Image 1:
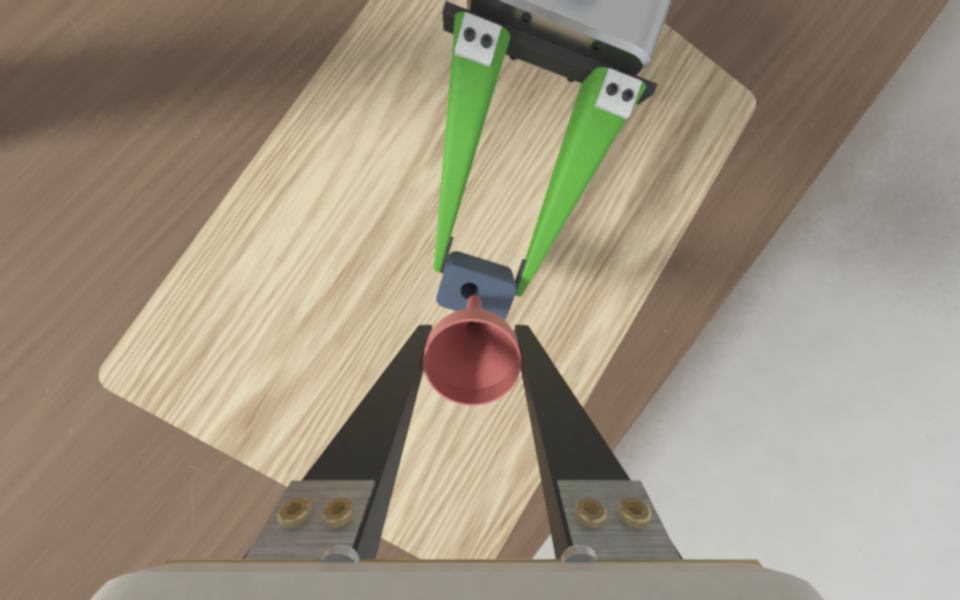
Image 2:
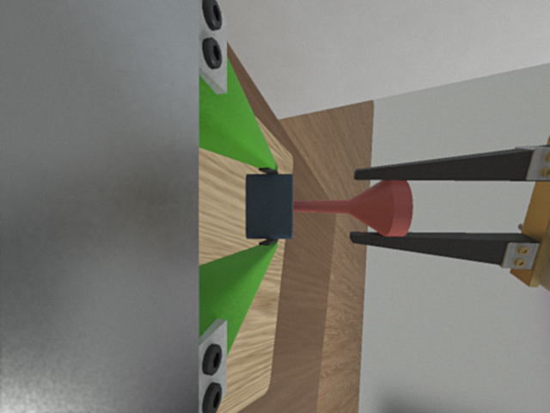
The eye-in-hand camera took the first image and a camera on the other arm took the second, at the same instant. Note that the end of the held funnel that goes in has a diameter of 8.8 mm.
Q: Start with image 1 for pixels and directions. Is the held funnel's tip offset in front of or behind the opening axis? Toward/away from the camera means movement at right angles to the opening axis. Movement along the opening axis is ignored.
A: Behind
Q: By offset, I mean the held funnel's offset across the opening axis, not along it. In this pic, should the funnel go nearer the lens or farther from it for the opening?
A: Nearer
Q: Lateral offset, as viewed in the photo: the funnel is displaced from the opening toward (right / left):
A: Right
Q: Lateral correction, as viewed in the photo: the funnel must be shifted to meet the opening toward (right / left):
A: Left
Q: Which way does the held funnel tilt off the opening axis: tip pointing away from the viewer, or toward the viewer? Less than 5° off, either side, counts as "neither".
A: neither
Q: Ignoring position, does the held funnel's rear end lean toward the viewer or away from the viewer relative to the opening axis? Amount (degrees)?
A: Toward, 3°
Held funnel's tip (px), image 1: (474, 301)
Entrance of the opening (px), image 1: (469, 291)
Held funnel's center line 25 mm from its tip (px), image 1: (473, 319)
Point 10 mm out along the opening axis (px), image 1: (469, 298)
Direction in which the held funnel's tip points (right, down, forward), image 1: [0.00, -0.34, 0.94]
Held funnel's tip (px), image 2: (293, 206)
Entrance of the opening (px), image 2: (293, 212)
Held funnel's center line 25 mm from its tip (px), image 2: (332, 206)
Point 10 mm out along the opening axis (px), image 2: (309, 212)
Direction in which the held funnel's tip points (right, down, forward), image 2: [-0.99, -0.01, 0.11]
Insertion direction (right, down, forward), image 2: [-1.00, 0.00, 0.07]
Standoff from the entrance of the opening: 0.3 mm
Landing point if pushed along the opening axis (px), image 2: (293, 206)
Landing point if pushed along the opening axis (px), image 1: (474, 301)
